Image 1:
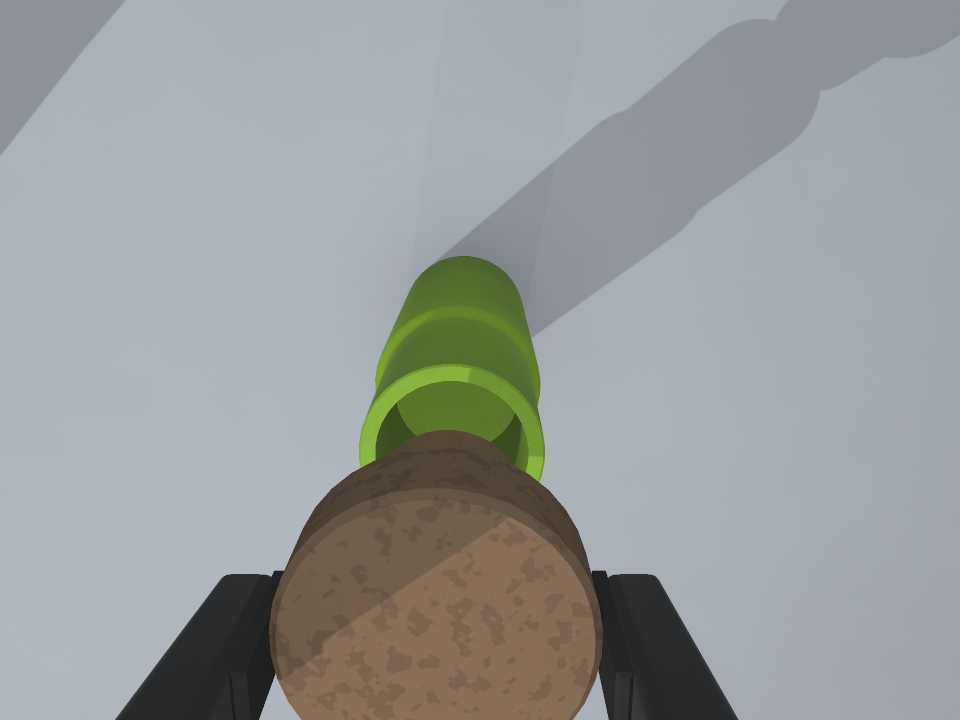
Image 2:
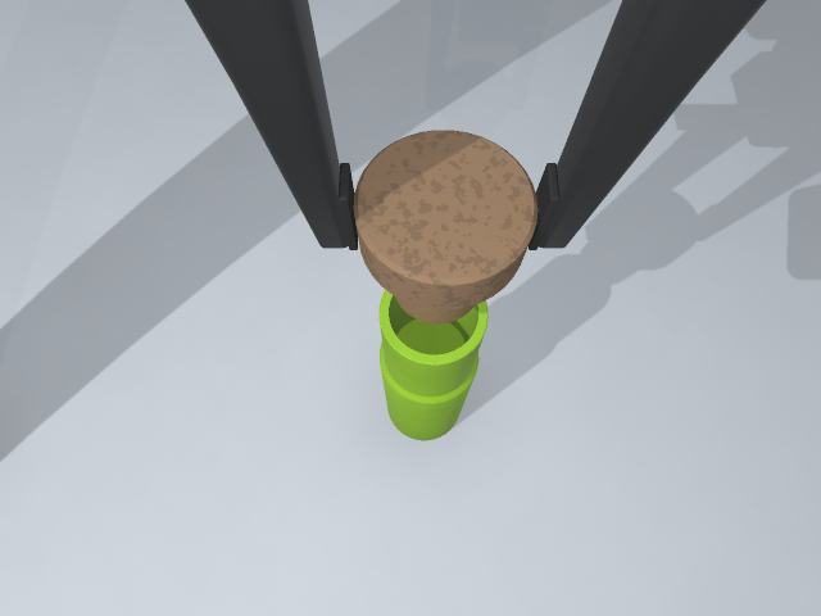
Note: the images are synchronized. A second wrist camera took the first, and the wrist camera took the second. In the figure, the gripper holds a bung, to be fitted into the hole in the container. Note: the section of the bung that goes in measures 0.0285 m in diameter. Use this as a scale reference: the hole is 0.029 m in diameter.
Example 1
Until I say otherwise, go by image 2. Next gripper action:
It's lined up and straight, so guide it straight in.
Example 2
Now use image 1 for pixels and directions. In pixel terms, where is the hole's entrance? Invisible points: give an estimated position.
x=451, y=454
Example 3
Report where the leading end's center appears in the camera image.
x=447, y=502
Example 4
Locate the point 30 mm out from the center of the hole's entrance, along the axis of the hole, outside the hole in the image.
x=445, y=525
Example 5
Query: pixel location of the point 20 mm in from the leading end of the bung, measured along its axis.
x=442, y=563
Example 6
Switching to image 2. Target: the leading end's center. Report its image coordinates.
x=436, y=282
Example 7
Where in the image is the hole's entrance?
x=433, y=312
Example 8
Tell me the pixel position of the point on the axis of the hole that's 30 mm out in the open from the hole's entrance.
x=438, y=268
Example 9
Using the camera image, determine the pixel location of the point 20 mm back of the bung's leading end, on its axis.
x=440, y=246
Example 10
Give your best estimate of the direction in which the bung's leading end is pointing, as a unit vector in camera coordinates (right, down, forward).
[0.00, 0.38, 0.92]
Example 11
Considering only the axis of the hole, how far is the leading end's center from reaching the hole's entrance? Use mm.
22 mm
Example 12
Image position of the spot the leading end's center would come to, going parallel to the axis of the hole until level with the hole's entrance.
x=433, y=312
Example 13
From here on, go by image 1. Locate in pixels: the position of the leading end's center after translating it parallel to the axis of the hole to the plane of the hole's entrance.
x=451, y=454
